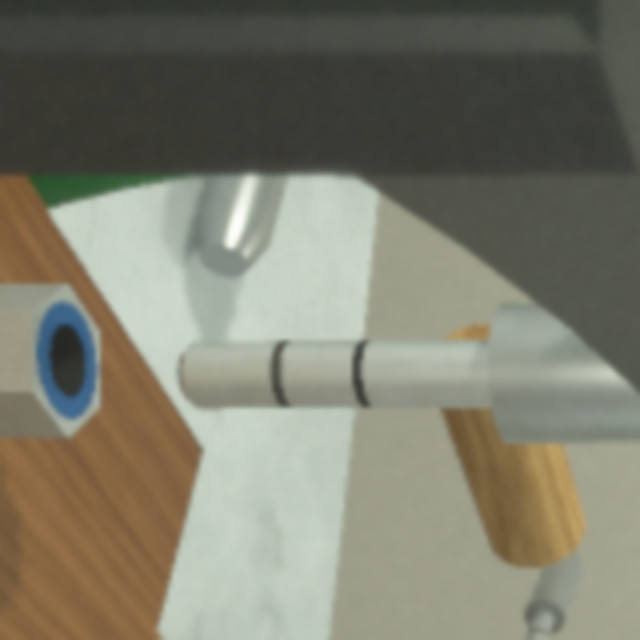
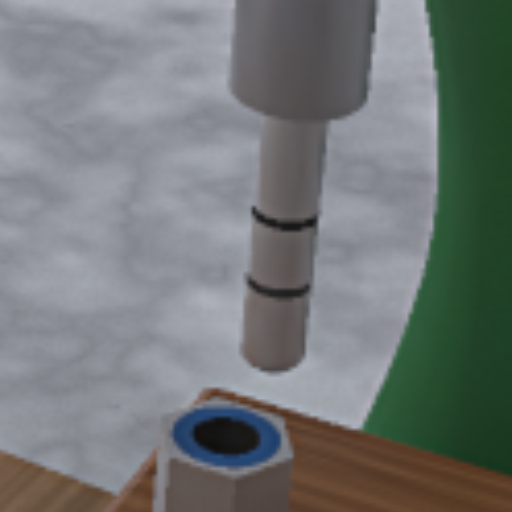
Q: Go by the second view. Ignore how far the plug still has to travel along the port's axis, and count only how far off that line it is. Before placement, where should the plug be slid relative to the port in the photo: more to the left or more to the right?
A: It should be slid more to the left.
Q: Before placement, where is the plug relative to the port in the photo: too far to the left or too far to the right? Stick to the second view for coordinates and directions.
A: It's too far to the right.
